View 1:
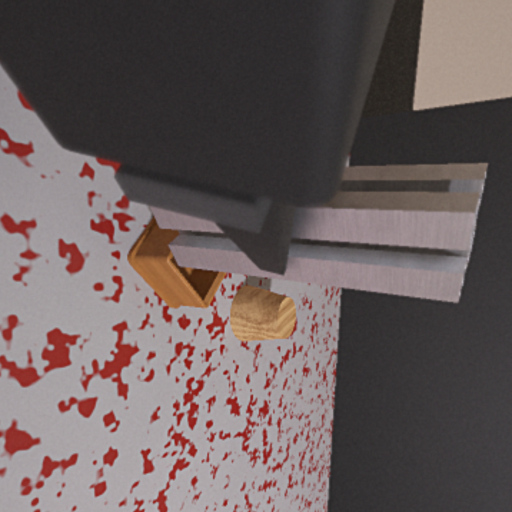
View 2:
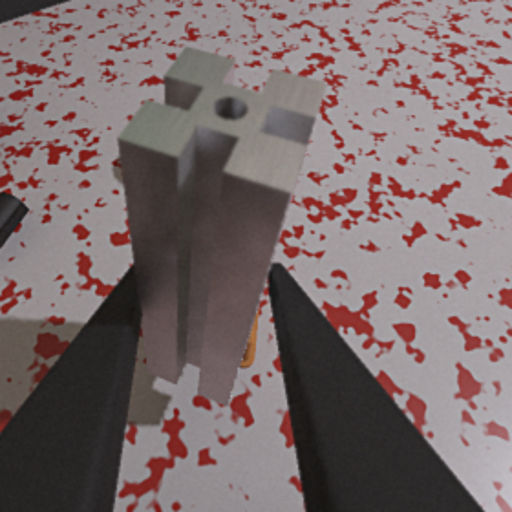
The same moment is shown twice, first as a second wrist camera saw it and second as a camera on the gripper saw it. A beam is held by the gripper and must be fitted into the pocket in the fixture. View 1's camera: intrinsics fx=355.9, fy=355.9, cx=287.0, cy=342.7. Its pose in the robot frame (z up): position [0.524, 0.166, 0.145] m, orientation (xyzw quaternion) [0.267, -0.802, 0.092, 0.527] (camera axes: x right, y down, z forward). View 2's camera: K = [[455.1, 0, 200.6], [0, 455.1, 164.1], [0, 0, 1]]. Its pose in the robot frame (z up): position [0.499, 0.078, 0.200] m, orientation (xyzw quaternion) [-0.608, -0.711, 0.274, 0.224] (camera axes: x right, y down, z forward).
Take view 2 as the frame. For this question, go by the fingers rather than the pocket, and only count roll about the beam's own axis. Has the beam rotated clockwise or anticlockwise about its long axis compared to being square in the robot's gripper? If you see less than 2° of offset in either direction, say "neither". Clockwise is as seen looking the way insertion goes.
Clockwise

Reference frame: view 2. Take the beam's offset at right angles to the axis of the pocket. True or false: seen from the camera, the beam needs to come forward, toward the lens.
False

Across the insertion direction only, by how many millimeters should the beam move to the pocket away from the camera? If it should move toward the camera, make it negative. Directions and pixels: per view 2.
+25 mm

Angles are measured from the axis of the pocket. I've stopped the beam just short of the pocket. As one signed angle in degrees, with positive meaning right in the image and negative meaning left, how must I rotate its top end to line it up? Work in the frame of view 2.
-3°

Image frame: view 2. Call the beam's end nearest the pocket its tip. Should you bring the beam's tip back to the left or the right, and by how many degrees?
The right, 3°

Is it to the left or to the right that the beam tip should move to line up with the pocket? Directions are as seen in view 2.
Right

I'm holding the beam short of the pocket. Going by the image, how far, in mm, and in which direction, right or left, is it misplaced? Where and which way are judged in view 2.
4 mm, left

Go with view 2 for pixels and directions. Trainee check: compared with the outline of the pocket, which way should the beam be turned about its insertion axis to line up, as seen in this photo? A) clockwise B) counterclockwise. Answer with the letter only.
B

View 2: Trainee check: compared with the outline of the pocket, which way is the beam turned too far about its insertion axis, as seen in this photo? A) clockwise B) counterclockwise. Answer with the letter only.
A
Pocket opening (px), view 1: (204, 258)
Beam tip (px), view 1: (185, 218)
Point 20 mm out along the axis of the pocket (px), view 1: (237, 260)
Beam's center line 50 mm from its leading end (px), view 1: (282, 224)
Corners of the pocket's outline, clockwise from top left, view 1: (203, 213), (229, 258), (206, 300), (174, 259)
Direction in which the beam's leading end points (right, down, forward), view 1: [-0.88, -0.19, 0.43]
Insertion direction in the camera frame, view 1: [-0.89, -0.13, 0.43]
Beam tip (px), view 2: (202, 349)
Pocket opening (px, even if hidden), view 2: (211, 291)
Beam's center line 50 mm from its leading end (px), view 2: (209, 284)
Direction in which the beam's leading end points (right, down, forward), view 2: [-0.04, 0.67, 0.74]
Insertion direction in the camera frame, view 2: [0.01, 0.66, 0.75]
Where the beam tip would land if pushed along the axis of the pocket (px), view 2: (202, 353)
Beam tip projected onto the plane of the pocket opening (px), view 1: (177, 218)

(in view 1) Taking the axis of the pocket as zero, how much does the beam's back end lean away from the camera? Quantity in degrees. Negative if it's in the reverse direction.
-1
